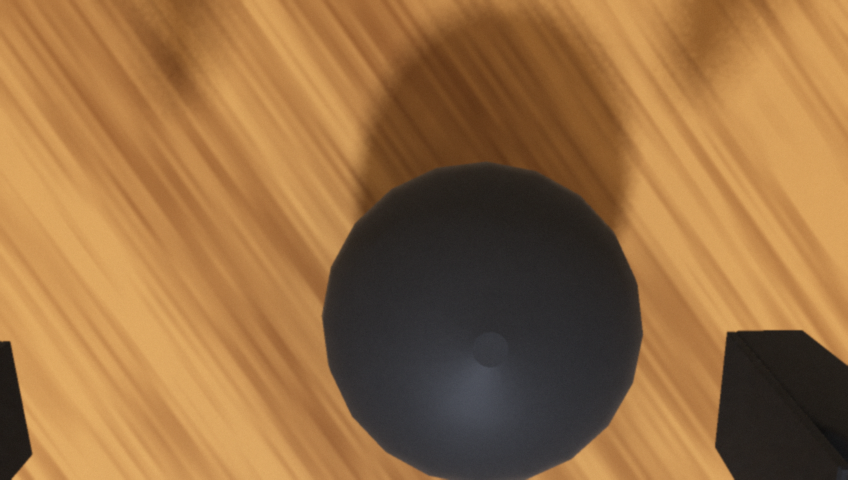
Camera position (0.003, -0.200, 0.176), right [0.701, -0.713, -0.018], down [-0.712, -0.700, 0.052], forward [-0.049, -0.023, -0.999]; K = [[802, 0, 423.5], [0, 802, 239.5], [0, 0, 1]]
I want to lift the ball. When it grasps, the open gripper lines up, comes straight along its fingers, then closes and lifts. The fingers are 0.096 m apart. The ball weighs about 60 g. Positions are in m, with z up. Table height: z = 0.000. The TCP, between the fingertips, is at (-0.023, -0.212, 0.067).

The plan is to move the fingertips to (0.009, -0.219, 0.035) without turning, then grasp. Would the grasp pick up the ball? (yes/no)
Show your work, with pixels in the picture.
Open fingertips: (266, 256) and (814, 248)
Their height above the table: 0.035 m
Way in: clear.
The fingers overlap it by 0.026 m from their tips.
Width at the pads: 0.055 m
Once gripped, the pads press on it about 15° from head-on.
Weight: about 60 g
Center of mass: (480, 320)
The pads can hold that.
Answer: yes
